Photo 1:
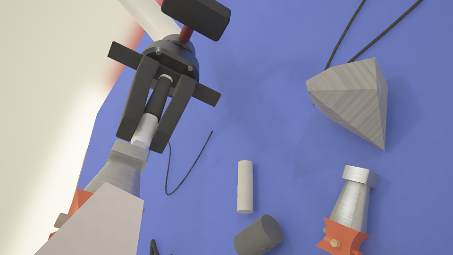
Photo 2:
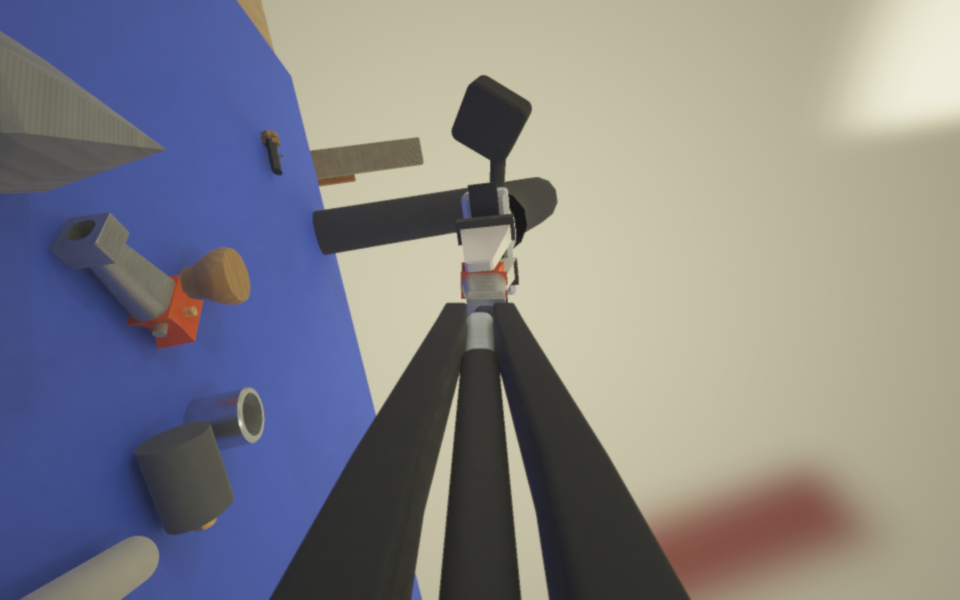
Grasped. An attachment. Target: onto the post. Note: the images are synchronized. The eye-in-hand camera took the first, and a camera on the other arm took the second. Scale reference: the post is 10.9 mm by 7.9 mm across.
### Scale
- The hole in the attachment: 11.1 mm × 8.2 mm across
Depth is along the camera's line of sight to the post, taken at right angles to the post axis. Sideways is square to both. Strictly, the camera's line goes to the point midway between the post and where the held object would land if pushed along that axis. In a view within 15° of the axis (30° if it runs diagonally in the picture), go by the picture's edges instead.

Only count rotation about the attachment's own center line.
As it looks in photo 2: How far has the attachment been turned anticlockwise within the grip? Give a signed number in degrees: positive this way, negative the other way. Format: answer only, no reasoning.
-7

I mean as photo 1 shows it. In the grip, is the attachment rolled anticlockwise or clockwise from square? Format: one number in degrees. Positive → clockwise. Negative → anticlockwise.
-7

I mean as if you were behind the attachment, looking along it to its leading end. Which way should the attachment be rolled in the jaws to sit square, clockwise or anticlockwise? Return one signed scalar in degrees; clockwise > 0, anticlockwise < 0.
7
